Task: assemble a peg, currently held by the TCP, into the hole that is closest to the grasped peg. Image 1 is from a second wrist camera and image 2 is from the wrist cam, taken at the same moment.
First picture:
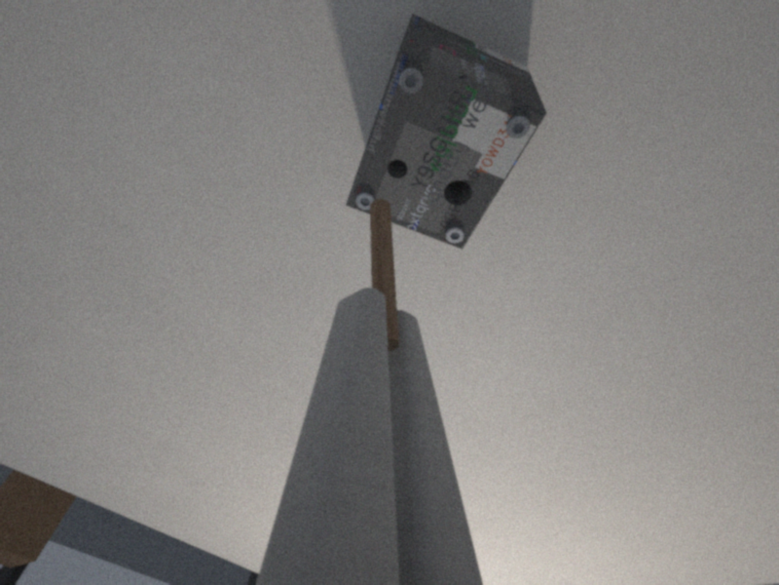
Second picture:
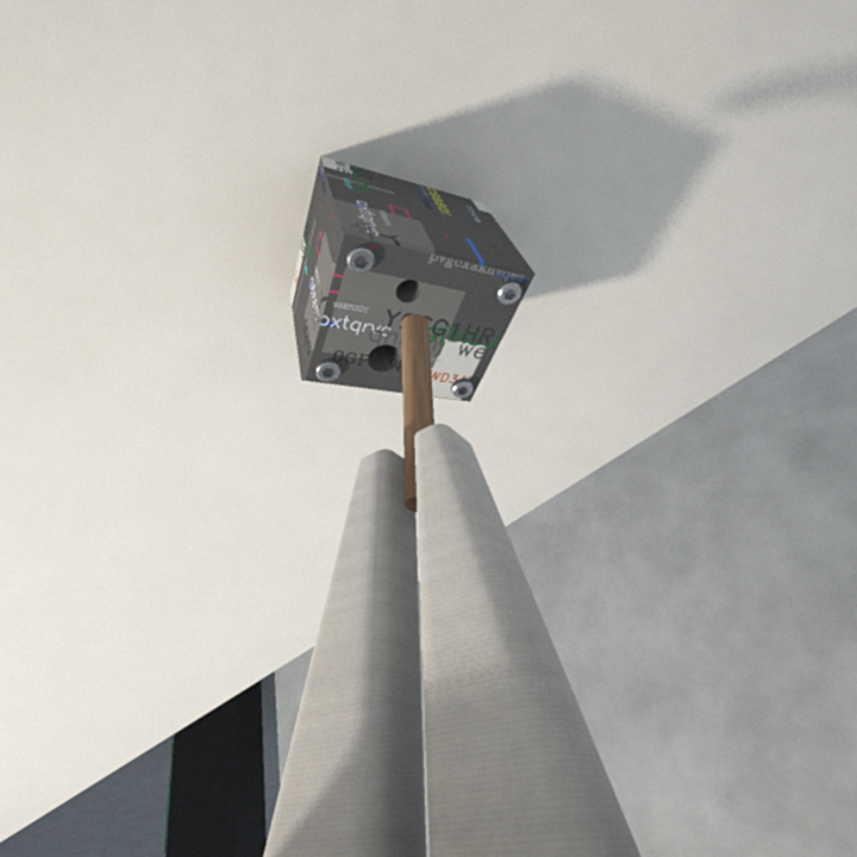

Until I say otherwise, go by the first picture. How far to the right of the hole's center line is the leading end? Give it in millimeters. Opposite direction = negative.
-2.4

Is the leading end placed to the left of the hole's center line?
yes

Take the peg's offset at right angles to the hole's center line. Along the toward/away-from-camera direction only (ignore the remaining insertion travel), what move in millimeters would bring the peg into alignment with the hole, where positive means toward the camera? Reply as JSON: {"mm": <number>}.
{"mm": 2.9}

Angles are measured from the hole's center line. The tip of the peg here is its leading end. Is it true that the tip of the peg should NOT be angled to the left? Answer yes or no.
yes

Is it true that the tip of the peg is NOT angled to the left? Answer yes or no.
no

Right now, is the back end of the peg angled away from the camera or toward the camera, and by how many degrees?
Away from the camera, 9 degrees

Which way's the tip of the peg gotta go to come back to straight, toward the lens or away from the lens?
Away
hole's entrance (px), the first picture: [397, 169]
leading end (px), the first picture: [380, 206]
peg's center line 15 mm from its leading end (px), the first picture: [381, 247]
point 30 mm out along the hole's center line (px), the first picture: [385, 225]
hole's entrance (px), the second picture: [408, 291]
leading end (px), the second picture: [414, 324]
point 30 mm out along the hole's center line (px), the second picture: [440, 369]
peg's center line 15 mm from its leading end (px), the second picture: [417, 377]
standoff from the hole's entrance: 17.8 mm
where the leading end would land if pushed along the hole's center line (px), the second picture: [398, 281]
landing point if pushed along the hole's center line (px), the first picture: [387, 175]

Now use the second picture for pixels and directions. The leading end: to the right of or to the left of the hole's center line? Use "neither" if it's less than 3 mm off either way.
neither

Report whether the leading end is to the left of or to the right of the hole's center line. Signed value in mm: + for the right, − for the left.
-1.4
